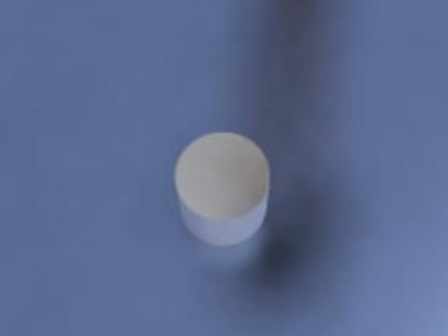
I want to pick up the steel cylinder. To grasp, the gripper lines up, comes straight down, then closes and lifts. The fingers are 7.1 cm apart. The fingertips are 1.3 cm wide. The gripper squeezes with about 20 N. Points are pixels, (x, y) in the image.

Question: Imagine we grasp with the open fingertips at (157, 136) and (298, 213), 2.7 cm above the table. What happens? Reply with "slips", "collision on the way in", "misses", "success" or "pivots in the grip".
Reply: success
